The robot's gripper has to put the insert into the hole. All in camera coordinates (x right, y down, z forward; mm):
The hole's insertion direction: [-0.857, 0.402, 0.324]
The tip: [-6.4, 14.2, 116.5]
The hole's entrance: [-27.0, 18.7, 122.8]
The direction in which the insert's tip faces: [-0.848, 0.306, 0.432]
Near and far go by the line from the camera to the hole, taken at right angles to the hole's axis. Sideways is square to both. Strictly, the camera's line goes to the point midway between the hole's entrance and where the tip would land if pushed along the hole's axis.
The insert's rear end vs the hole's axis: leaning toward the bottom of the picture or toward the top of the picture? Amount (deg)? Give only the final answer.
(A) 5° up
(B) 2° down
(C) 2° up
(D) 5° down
D
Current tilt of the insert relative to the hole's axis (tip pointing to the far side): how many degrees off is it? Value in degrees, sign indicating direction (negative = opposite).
6
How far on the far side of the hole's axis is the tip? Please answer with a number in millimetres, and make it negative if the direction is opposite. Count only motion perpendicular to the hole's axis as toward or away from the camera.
1.1
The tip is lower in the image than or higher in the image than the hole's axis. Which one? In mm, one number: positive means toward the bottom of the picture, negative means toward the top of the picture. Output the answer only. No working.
4.6
